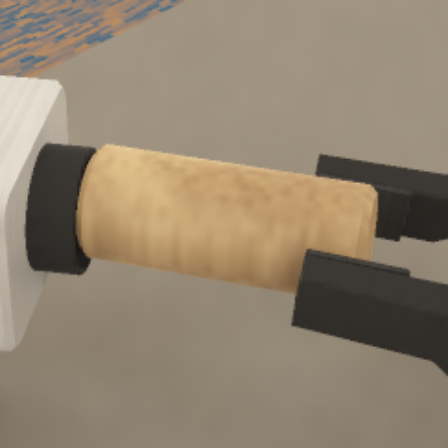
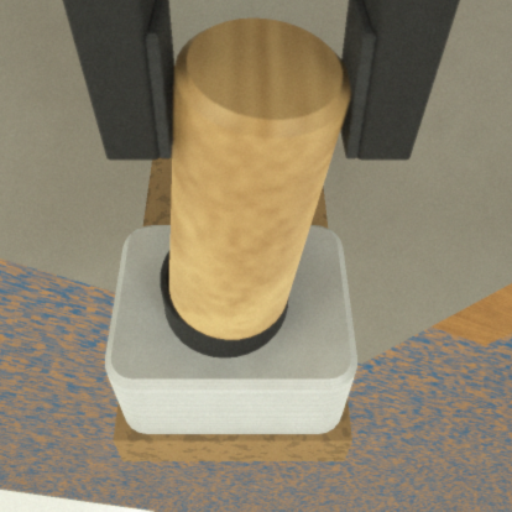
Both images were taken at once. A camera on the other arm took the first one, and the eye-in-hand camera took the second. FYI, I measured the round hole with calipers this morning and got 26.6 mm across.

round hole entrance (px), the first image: [88, 211]
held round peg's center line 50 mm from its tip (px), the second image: [254, 127]
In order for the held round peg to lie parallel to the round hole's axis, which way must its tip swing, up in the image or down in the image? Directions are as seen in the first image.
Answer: down
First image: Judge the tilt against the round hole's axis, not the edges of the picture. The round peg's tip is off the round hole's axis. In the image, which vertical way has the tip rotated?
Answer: Up
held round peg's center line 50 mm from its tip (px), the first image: [309, 235]
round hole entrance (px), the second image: [225, 273]
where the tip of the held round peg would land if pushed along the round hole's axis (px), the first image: [87, 199]
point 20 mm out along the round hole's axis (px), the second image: [222, 221]
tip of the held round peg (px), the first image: [92, 199]
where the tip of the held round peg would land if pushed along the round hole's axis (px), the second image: [228, 289]
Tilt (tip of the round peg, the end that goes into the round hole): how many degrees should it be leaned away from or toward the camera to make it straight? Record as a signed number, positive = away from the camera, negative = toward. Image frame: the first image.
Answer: -4.7°
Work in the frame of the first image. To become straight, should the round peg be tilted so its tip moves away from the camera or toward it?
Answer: It should be tilted so its tip moves toward the camera.
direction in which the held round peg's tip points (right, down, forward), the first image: [-0.96, -0.14, 0.24]
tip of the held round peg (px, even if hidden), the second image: [228, 286]
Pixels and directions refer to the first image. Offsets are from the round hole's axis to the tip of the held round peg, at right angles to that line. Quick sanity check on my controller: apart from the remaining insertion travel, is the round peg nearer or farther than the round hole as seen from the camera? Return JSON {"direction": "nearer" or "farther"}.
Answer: {"direction": "nearer"}
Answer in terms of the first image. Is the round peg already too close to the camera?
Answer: Yes
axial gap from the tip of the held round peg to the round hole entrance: 1 mm
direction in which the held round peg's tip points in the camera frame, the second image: [-0.10, 0.68, 0.72]
